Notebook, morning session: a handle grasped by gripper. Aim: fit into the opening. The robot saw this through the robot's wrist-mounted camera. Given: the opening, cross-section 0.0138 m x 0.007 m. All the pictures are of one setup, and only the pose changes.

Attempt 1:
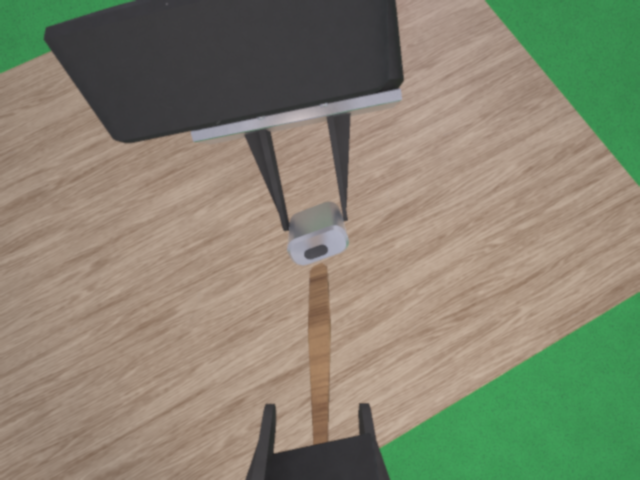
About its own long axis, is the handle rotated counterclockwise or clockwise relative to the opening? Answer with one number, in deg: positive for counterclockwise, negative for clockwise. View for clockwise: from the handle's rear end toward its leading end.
1
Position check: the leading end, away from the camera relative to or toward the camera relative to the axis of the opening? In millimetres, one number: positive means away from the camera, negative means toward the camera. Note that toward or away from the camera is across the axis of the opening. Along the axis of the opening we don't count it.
1.9
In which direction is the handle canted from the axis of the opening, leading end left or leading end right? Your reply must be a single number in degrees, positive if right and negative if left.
2
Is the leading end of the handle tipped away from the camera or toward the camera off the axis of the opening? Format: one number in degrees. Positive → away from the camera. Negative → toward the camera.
-3

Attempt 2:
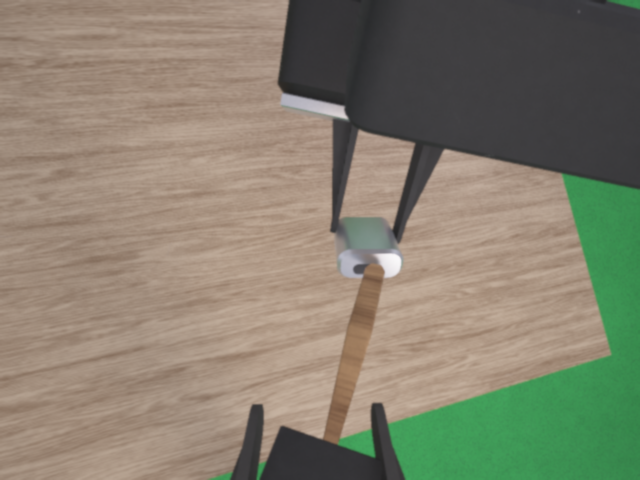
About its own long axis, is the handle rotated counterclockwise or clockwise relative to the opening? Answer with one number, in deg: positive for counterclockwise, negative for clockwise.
0
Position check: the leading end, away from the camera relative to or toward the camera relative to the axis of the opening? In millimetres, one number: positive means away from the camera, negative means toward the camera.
-1.7
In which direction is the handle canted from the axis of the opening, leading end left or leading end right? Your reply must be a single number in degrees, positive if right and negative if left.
18

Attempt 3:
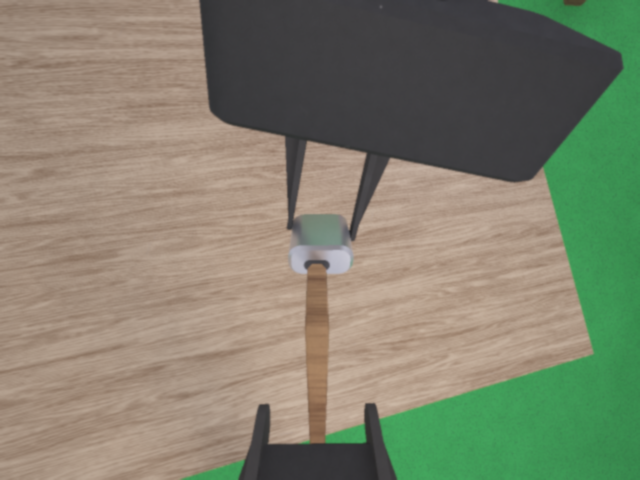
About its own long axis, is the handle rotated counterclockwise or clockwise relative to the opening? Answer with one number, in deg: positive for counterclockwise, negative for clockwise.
0
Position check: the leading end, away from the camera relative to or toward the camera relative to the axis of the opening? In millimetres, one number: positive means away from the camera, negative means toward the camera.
0.0
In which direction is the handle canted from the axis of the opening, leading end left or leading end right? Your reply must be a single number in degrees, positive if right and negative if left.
0
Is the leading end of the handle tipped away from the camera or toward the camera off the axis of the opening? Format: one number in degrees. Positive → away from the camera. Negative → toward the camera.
0

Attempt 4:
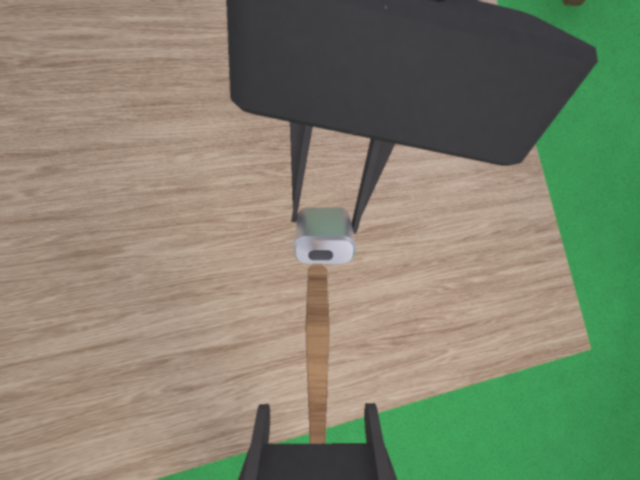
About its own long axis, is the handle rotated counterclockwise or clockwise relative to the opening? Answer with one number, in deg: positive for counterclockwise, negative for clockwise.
0
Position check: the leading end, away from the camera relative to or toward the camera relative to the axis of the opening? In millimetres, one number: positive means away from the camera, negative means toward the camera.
0.4
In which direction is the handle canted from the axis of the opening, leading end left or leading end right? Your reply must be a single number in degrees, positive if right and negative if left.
0
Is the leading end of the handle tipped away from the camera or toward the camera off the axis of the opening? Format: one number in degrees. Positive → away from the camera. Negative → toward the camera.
0

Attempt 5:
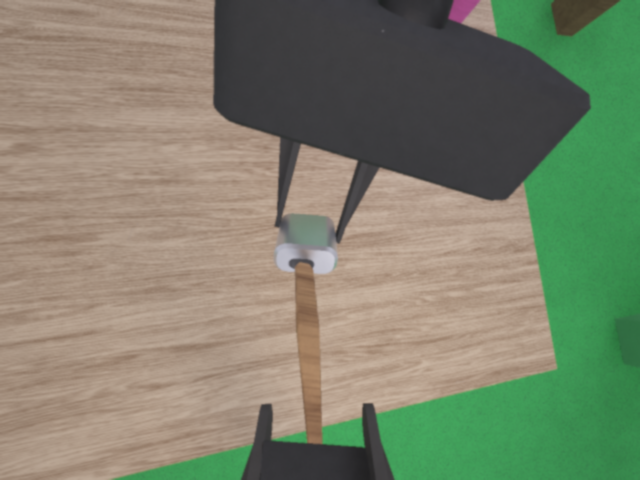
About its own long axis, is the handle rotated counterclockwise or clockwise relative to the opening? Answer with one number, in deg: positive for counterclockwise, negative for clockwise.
-13
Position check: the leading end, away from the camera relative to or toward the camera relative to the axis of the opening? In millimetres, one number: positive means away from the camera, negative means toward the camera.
-2.4
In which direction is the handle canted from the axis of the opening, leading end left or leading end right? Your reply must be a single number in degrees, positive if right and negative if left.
-4
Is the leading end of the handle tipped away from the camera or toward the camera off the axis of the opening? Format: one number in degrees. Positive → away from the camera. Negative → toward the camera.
0

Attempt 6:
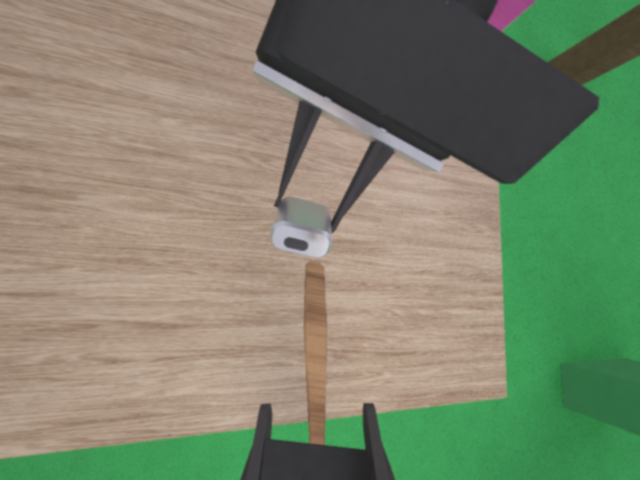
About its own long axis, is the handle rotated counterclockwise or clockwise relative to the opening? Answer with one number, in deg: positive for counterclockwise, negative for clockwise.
-1
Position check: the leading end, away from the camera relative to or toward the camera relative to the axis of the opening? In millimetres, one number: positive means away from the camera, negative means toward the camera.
2.8
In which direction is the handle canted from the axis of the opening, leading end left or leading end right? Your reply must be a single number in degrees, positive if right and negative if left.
-2
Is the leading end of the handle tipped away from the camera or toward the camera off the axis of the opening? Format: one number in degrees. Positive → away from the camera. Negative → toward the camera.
-4

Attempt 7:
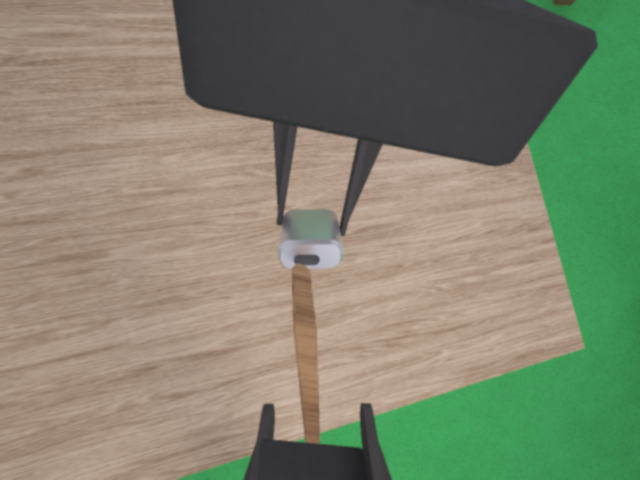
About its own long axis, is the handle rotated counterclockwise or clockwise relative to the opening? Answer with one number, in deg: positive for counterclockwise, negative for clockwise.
-21
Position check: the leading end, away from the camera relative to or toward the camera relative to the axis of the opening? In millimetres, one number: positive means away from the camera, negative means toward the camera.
2.9
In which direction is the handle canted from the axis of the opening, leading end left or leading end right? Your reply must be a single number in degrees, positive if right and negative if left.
-4

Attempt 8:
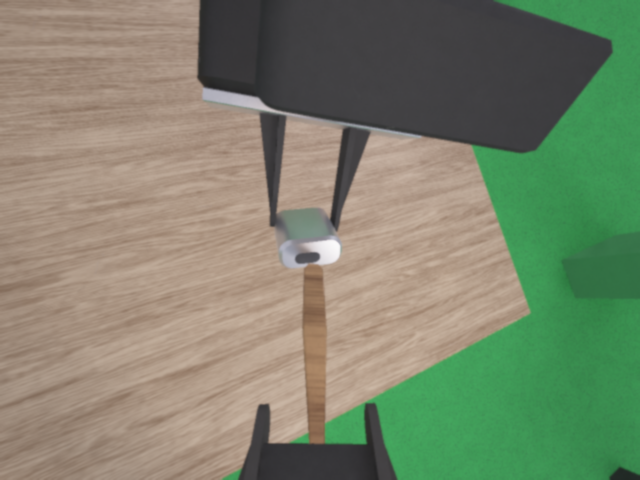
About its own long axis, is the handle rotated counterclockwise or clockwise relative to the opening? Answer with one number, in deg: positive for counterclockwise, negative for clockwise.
-5
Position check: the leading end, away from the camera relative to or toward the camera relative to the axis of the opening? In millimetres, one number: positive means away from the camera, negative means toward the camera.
2.2
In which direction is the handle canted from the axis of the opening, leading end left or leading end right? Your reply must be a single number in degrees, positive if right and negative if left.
10
